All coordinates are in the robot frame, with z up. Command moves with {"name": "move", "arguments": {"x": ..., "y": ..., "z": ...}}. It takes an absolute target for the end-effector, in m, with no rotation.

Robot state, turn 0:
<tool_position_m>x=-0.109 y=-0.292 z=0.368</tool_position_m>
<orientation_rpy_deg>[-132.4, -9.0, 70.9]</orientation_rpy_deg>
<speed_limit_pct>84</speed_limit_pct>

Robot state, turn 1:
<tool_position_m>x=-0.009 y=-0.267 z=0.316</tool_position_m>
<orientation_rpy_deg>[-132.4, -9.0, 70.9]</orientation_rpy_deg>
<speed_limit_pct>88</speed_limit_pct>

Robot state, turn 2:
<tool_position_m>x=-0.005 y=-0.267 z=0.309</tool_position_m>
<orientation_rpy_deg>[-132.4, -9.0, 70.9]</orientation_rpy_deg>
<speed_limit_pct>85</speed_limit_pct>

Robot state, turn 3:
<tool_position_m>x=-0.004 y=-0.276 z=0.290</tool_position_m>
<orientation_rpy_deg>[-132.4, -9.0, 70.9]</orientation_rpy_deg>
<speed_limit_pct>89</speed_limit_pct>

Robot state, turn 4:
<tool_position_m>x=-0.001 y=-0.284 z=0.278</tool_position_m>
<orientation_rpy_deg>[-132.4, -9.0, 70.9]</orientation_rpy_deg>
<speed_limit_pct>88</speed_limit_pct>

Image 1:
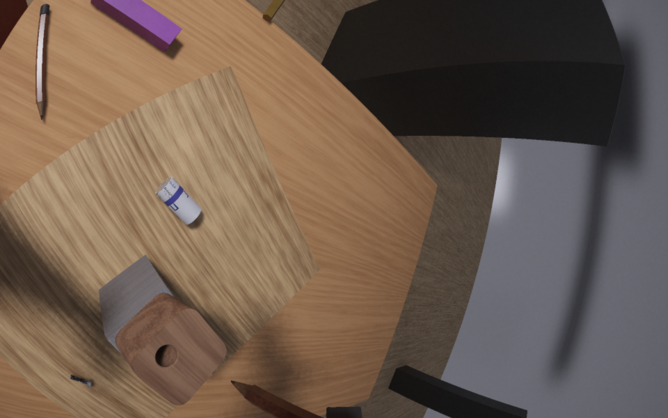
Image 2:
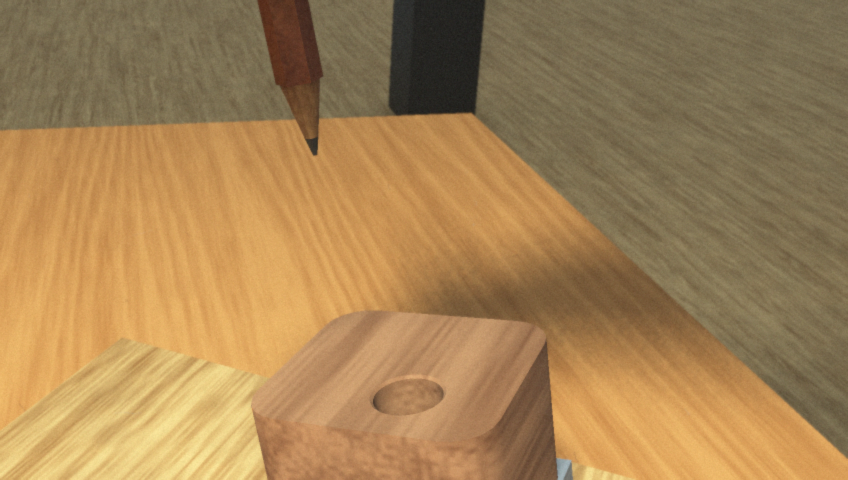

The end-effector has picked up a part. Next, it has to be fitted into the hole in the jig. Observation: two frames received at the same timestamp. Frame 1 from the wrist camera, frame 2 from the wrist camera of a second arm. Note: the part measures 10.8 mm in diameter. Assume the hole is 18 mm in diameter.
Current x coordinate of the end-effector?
-0.001 m
